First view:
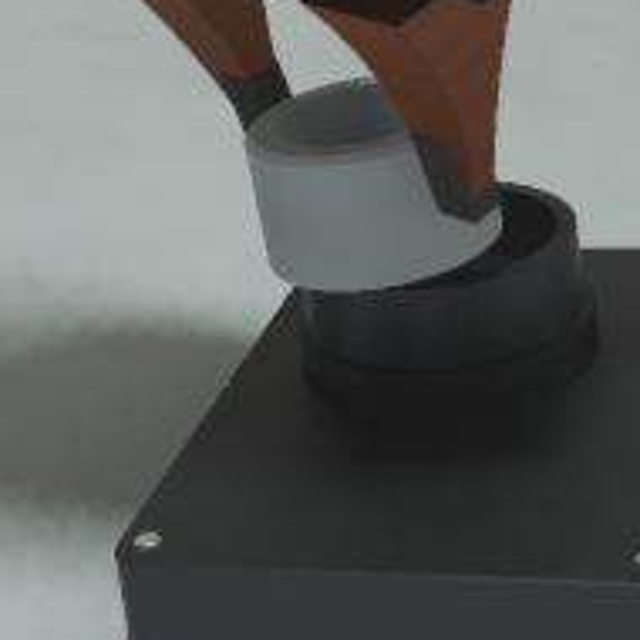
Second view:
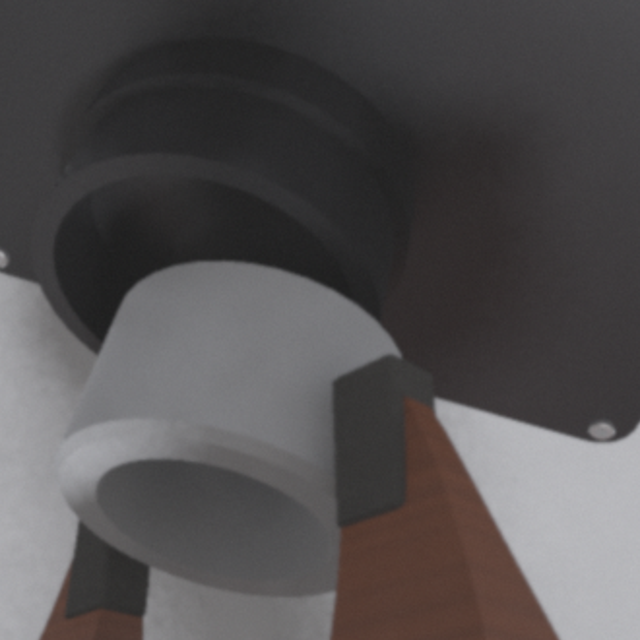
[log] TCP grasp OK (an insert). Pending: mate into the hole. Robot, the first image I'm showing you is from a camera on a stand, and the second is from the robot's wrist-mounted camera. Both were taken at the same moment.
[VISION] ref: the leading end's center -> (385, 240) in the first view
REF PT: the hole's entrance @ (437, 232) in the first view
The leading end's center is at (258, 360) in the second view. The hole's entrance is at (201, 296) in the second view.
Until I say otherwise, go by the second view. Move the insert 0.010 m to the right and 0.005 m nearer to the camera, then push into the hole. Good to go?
Not yet. That move goes the wrong way. Tilt the insert's tail end 4 degrees nearer to the camera, pivoting on its leading end. Move the insert 0.010 m to the left and 0.005 m nearer to the camera. Then guide it straight in.
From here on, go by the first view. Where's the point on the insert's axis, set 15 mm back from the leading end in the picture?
(369, 156)
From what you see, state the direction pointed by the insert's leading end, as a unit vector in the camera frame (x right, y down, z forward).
[0.17, 0.93, 0.34]
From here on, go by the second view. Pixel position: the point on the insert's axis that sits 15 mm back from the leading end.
(229, 464)
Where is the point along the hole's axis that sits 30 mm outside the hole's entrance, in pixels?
(119, 505)
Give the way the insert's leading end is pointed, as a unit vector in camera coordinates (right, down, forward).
[0.21, -0.66, 0.72]
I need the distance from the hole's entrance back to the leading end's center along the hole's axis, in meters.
0.003
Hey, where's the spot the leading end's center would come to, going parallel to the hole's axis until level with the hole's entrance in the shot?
(263, 345)
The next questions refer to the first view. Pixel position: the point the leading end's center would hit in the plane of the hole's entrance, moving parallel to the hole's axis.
(387, 254)
